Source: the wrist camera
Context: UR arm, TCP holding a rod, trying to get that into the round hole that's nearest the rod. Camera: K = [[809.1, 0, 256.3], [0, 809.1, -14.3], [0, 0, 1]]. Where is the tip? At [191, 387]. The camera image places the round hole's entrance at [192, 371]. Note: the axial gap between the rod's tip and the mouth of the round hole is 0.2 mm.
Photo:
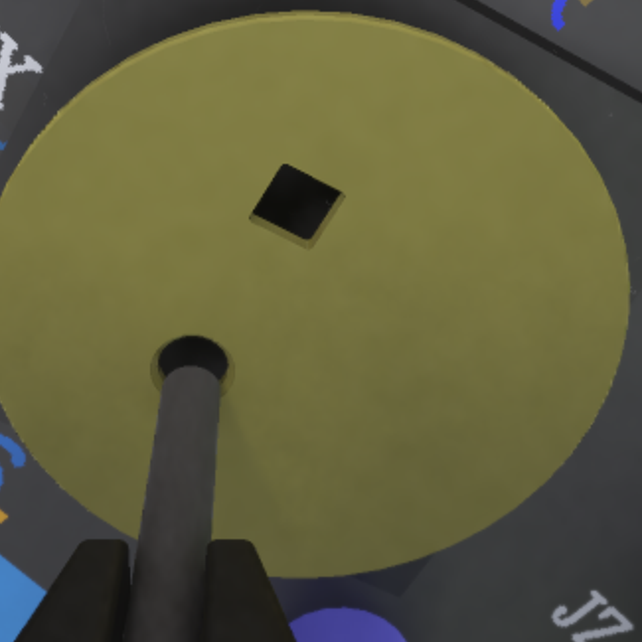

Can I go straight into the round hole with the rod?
Not yet. Move the rod 2.1 mm to the near side. Then guide it straight in.
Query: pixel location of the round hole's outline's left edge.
[156, 367]
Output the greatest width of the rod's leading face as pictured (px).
49 px
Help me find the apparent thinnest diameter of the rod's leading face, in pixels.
40 px
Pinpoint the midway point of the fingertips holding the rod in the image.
[169, 582]
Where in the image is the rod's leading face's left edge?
[167, 385]
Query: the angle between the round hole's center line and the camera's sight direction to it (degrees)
41°
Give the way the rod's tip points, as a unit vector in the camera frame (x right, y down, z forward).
[0.00, -0.26, 0.97]
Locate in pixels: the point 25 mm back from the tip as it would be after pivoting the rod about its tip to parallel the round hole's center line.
[168, 605]
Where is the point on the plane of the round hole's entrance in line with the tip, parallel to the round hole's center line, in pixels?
[191, 386]
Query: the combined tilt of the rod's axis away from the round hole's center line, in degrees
0°
